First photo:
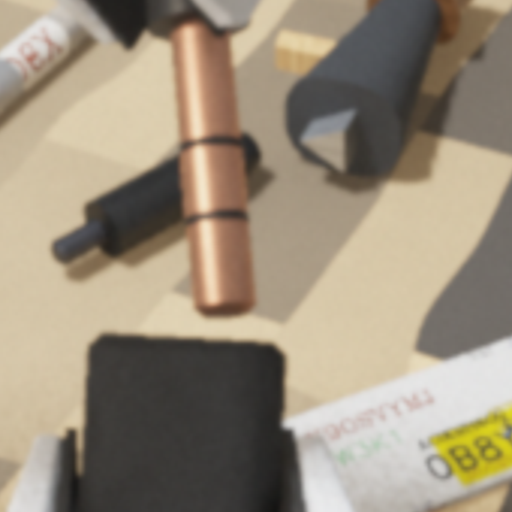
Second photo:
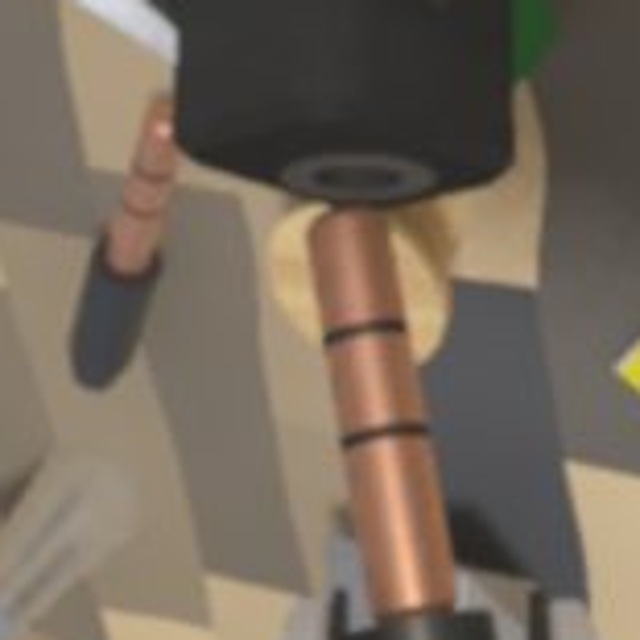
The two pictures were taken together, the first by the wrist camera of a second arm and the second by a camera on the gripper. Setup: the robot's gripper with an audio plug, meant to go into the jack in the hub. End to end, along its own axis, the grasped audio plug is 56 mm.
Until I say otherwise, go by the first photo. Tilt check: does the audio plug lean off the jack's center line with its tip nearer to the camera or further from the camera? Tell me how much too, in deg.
Nearer, 7°

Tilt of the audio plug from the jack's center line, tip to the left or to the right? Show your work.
Tip at (226, 316)
30 mm back along its center line: (199, 26)
If it were straight, that would be at (240, 16)
The difference has a component of 40.4 px to the left
At about 9.75 px/mm, that's 40.4 / 9.75 = 4.1 mm
Its tail end leans asin(4.1 / 30) = 8° that way, so its tip points to the right
Final answer: Right

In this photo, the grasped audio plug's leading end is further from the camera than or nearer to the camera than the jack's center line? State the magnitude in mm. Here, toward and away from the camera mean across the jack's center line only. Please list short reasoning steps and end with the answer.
The first photo: tip at (226, 316), jack at (203, 337)
The second photo: tip at (344, 214), jack at (357, 178)
Let g be the gap along the axis, d the offset away from the first photo's camera, and s the offset to the right in the first photo
s ≈ 2.1 mm
In the first photo it looks 2.2 mm out along the axis: 1.0 g = 2.2
In the second photo it looks -1.0 mm across the axis (right is positive): 0.73 d - 0.69 s = -1.0
Solving: g = 2.2 mm, d = 0.6 mm
Final answer: Further, 0.6 mm
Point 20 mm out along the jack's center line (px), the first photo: (213, 134)
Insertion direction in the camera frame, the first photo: [-0.05, 0.99, -0.15]
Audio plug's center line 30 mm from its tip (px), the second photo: (417, 624)
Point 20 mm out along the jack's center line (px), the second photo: (354, 451)
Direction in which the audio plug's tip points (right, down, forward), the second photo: [-0.18, -0.93, 0.33]
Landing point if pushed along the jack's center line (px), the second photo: (344, 185)
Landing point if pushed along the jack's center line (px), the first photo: (224, 338)

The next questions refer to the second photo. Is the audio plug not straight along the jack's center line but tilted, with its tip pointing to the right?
No

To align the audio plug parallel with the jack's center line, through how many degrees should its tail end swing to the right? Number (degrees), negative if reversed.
-11
